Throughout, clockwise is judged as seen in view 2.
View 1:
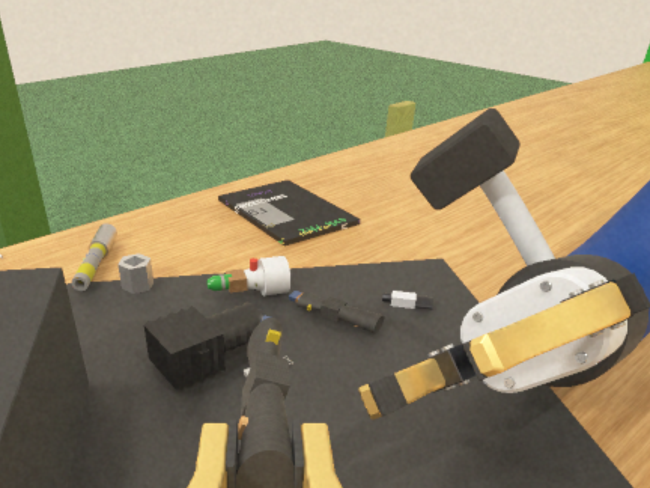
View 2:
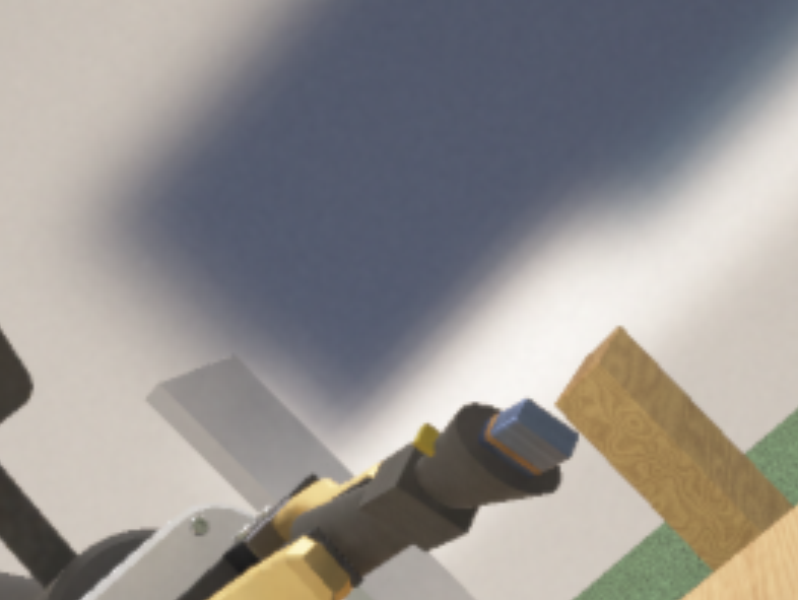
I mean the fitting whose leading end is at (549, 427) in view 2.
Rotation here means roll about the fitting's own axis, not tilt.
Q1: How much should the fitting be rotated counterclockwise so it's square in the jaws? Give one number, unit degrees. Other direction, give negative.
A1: -17
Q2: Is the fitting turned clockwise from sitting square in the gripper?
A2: No
